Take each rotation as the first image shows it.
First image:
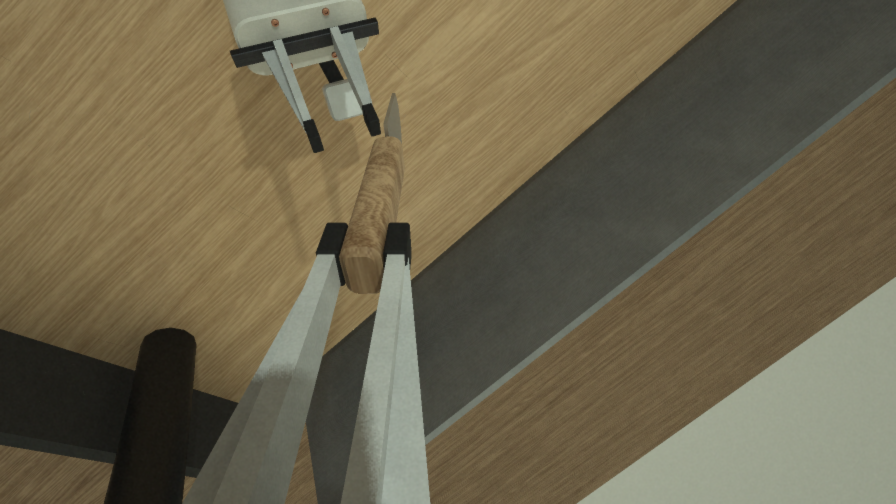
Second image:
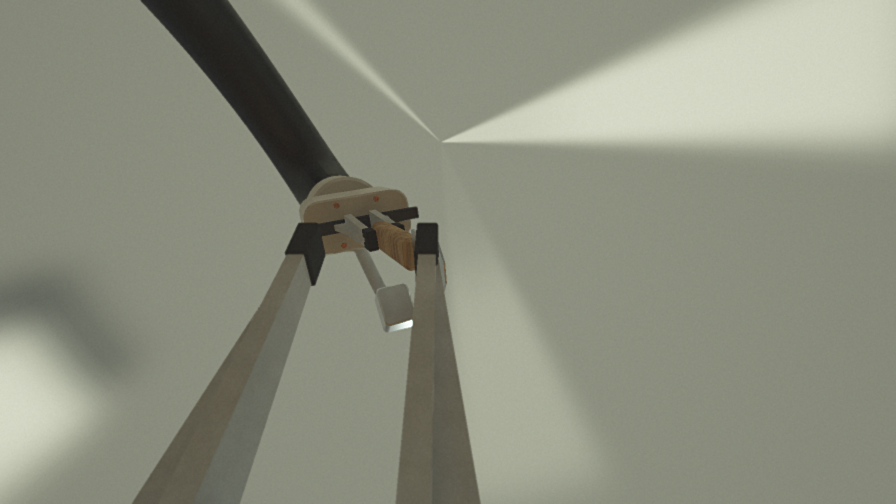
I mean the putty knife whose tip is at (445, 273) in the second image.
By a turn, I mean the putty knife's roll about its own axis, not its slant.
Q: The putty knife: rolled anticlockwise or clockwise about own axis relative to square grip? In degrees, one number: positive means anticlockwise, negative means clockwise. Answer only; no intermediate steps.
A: +3
